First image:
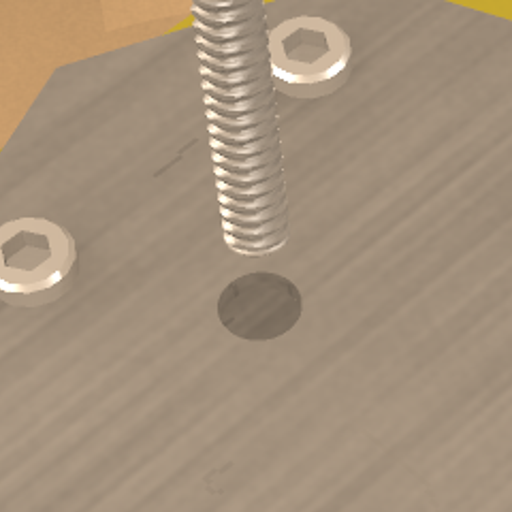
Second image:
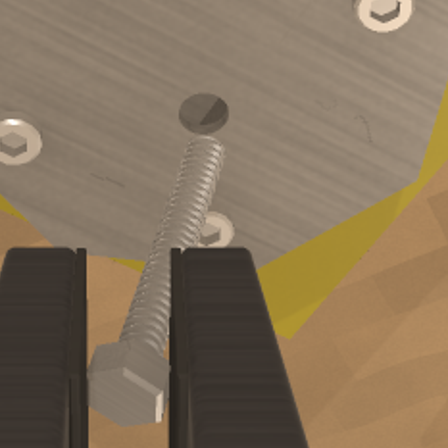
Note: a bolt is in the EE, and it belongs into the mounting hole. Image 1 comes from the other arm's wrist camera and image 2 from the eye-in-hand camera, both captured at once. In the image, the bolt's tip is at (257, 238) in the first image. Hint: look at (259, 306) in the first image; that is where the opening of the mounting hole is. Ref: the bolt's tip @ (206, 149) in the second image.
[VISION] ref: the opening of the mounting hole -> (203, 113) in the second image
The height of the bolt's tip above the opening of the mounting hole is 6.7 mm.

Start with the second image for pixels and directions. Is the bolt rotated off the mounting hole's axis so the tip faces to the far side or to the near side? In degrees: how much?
near side, 3°
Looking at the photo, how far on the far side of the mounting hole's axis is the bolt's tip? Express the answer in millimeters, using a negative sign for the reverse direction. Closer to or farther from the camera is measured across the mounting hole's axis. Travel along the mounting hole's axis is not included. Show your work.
The second image: tip at (206, 149), mounting hole at (203, 113)
The first image: tip at (257, 238), mounting hole at (259, 306)
Let g be the gap along the axis, d the offset away from the second image's camera, and s the offset to the right in the second image
s ≈ 0.0 mm
In the second image it looks 3.4 mm out along the axis: 0.58 g + 0.81 d = 3.4
In the first image it looks 0.6 mm across the axis (right is positive): -0.94 d - 0.35 s = 0.6
Solving: g = 6.8 mm, d = -0.6 mm
Final answer: -0.6
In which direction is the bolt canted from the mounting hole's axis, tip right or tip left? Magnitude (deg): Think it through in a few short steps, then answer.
Tip at (206, 149)
30 mm back along its center line: (124, 394)
If it were straight, that would be at (223, 385)
The difference has a component of 100.2 px left
At about 12.79 px/mm, that's 100.2 / 12.79 = 7.8 mm
Its back end leans asin(7.8 / 30) = 15° that way, so its tip points right
Final answer: right, 15°
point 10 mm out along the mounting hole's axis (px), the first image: (240, 200)
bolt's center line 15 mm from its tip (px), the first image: (228, 7)
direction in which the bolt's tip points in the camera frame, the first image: [-0.01, 0.70, 0.72]
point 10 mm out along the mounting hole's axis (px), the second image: (208, 175)
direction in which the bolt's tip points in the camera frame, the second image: [0.26, -0.54, 0.80]
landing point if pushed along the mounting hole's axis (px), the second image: (203, 108)
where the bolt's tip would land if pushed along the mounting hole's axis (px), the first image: (269, 307)
